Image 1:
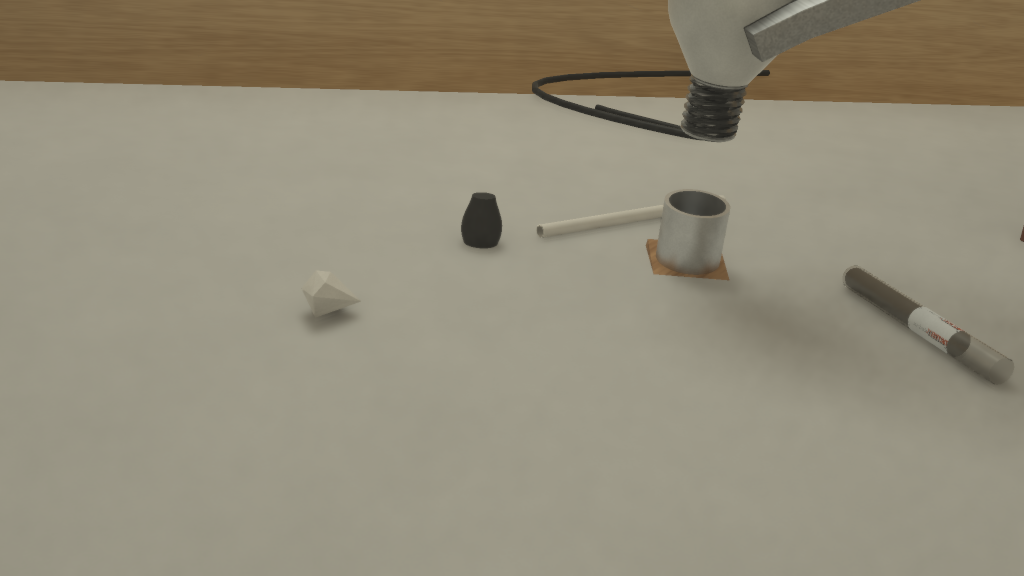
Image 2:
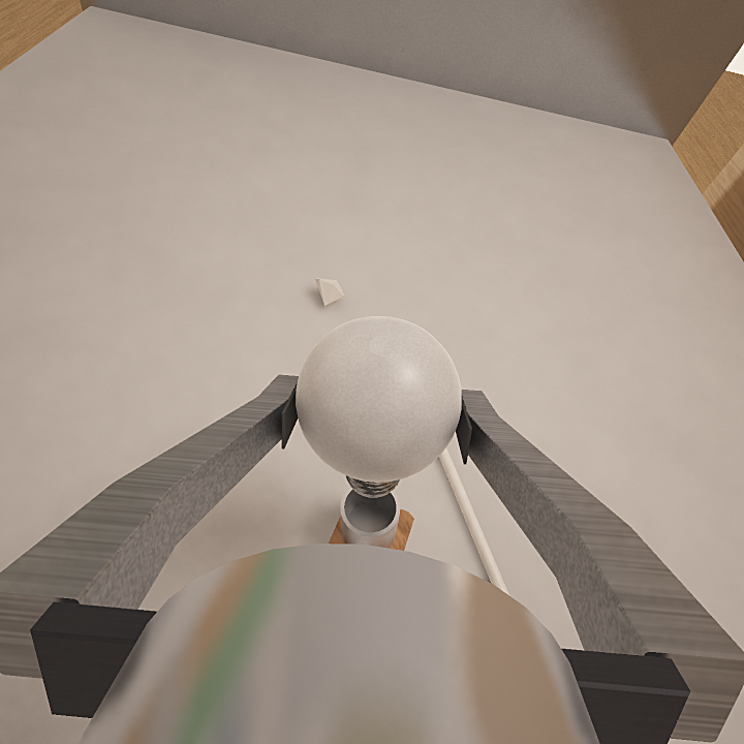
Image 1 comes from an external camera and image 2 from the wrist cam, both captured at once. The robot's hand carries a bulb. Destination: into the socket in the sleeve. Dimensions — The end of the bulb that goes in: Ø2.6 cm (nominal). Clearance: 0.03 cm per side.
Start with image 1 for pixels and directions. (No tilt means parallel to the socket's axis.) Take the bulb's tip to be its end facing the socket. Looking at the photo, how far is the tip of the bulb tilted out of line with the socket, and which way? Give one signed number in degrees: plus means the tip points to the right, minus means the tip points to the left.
-2°
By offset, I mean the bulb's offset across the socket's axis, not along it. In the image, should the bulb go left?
No
